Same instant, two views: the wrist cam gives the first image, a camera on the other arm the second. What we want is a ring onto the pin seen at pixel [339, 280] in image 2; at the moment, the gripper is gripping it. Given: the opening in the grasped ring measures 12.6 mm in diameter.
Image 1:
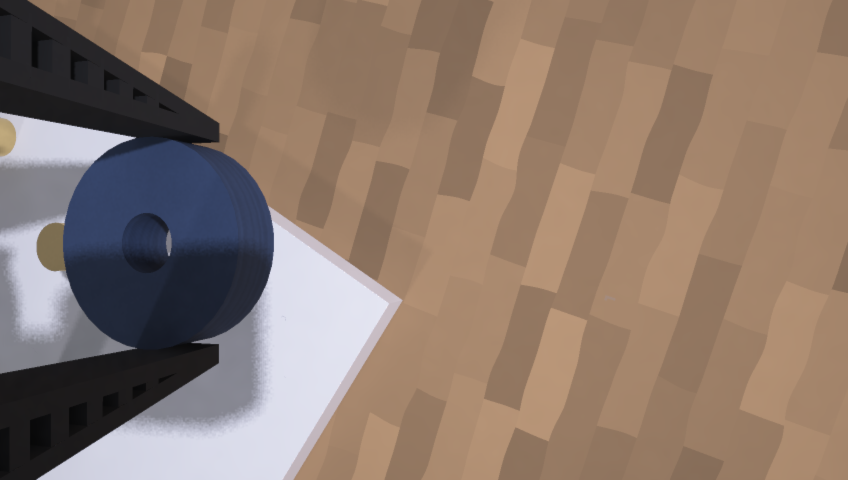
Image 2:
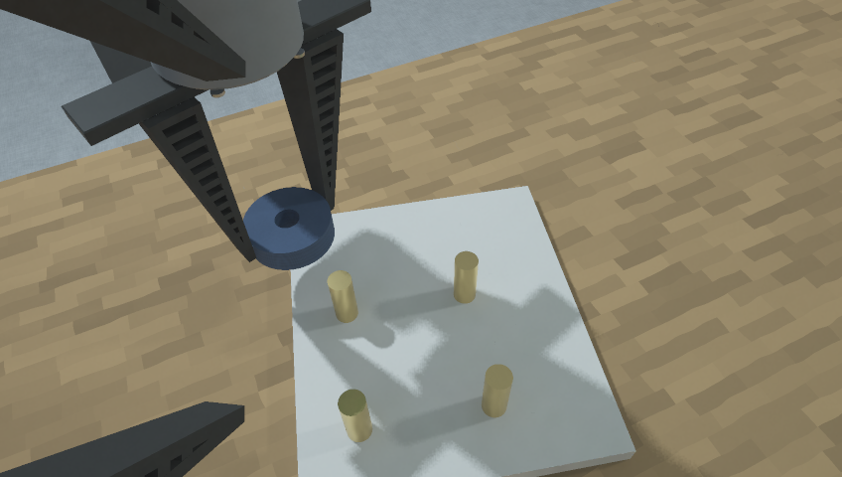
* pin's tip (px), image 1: [55, 246]
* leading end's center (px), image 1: [189, 243]
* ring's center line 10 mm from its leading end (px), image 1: [159, 243]
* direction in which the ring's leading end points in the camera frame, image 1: [0.31, 0.01, 0.95]
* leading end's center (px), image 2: [292, 236]
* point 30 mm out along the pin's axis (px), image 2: [330, 241]
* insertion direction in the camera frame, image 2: [0.02, 0.63, 0.77]
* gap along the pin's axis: 0.2 mm
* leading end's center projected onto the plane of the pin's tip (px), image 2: [292, 236]
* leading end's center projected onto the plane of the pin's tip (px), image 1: [189, 243]
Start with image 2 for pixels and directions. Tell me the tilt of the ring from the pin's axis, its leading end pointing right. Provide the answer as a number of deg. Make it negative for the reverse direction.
0
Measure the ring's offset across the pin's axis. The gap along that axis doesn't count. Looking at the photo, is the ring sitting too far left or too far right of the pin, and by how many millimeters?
Too far left, 16.7 mm
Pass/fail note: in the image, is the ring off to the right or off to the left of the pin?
Off to the left
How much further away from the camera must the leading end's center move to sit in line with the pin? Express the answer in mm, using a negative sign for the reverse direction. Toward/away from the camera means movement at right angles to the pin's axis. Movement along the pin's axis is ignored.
-35.5
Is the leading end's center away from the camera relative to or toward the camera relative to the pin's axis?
away
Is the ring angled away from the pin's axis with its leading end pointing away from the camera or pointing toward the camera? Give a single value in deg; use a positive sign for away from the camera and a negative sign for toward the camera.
0
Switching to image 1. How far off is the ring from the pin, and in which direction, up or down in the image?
0.8 mm up
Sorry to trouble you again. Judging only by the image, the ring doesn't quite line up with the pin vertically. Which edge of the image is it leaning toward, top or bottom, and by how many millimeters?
Top, 0.8 mm
